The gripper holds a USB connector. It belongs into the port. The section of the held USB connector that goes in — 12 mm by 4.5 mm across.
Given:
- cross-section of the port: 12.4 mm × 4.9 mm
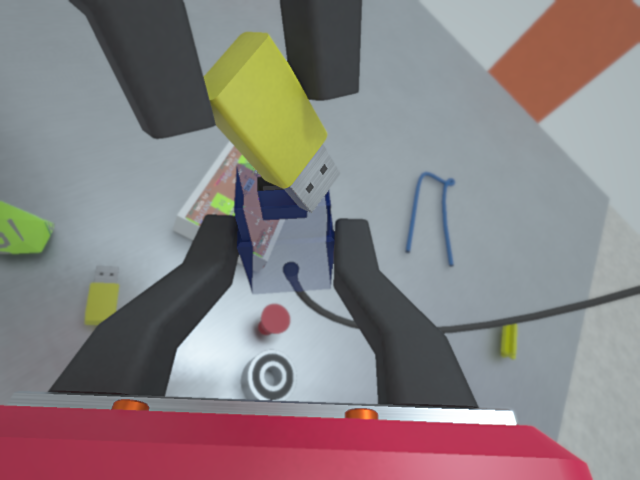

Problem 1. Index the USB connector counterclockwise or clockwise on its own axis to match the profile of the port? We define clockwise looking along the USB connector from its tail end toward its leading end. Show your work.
Across its leading end, its midline runs from [305, 210] to [334, 170]
Matched to the port, that would run from [297, 198] to [343, 181]
So it's rolled about 45° counterclockwise
Answer: clockwise
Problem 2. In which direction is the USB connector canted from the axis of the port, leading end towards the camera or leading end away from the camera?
away
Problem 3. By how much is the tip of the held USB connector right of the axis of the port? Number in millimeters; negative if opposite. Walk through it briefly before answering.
Leading end at [320, 190], port at [281, 182]
Gap along the axis ≈ 2.8 mm
Pushed straight in, it lands at [320, 198]
Its miss has a component of 37.5 px right
Scale that way ≈ 4.06 px/mm
Offset = 37.5 / 4.06 = 9.2 mm
Answer: 9.2
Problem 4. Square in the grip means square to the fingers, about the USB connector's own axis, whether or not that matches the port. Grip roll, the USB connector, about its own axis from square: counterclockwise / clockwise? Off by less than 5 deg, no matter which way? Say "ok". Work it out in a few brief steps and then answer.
Across its leading end, its midline runs from [305, 210] to [334, 170]
Square in the fingers, that would run from [302, 208] to [338, 172]
So it's rolled about 12° counterclockwise
Answer: counterclockwise
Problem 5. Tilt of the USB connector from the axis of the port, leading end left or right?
right
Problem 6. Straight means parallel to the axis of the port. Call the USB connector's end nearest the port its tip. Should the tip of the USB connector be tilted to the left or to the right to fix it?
The tip should be tilted to the left.
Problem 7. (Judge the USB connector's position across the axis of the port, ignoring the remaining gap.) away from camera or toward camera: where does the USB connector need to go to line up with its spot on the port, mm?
away from camera, 5.6 mm
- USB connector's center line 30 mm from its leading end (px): [247, 89]
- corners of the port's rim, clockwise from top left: [257, 176], [306, 174], [307, 188], [256, 191]
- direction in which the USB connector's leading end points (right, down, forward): [0.41, 0.46, 0.79]
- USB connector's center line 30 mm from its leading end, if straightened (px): [323, 68]
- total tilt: 25 deg
